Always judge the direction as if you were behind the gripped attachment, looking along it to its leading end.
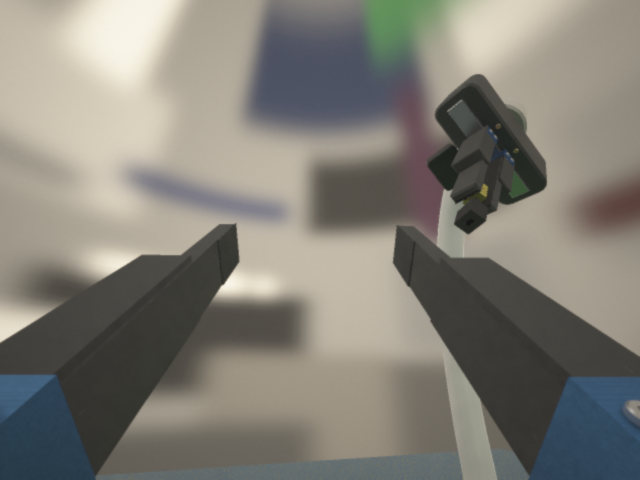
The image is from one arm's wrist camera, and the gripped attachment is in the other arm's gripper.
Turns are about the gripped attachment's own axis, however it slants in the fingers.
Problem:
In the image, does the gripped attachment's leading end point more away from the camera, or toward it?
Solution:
Toward
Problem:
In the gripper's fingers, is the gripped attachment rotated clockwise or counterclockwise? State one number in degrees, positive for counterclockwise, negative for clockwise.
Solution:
-15.9
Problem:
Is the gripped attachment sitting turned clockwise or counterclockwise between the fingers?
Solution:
Clockwise
